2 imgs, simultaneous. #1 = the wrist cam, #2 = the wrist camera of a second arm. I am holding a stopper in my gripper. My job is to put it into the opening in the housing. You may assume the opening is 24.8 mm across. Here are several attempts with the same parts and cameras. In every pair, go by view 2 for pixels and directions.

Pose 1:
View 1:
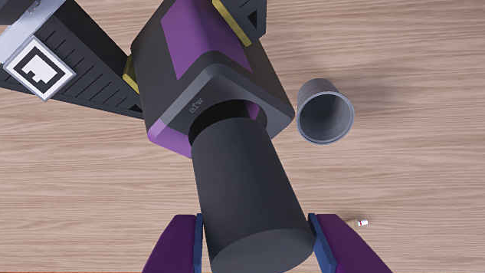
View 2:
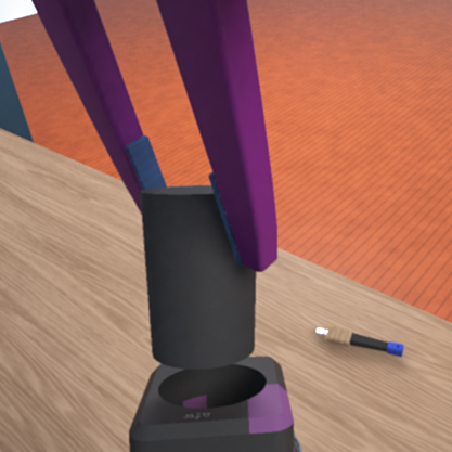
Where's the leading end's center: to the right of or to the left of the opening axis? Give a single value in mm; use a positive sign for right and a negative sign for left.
-1.6

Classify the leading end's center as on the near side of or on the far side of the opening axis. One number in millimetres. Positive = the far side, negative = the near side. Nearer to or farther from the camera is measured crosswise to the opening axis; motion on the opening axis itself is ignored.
-4.0

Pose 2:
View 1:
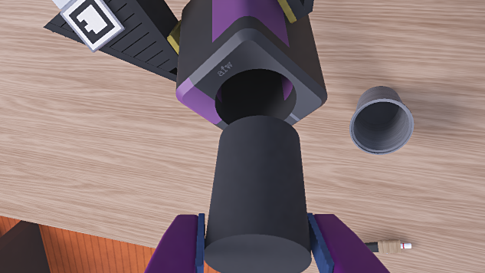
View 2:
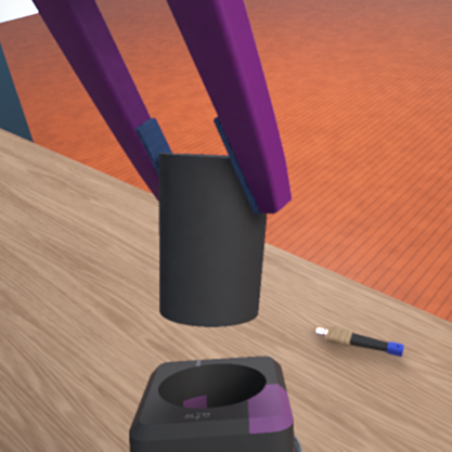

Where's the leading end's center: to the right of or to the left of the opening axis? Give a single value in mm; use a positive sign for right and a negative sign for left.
0.0

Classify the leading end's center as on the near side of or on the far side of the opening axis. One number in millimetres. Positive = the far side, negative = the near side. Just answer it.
0.0

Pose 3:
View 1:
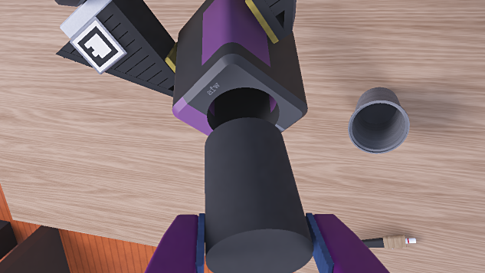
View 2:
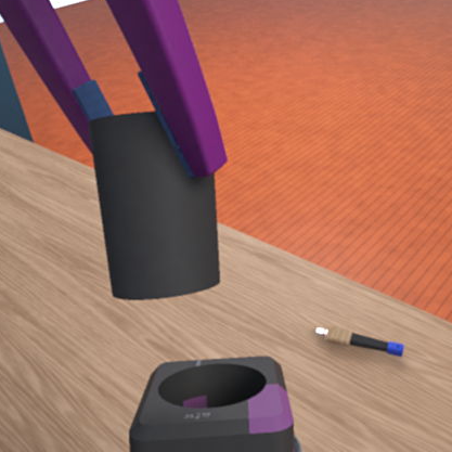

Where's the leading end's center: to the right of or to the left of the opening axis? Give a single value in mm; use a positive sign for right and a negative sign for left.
-8.9

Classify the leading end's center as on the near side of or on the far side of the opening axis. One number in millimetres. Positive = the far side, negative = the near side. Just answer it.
-8.0

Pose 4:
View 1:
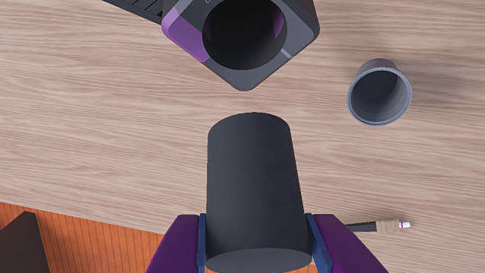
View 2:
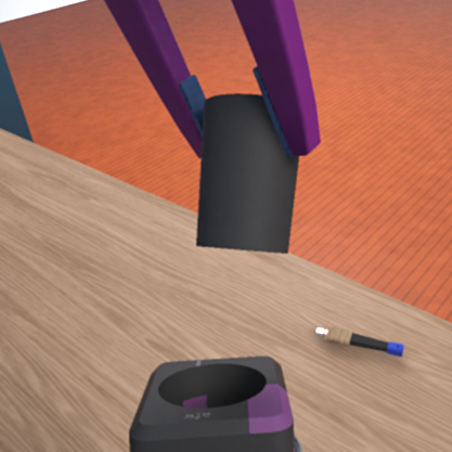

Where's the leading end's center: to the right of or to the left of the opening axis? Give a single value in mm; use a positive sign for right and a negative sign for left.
8.3

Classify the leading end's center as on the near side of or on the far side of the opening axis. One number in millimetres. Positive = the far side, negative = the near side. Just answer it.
8.0
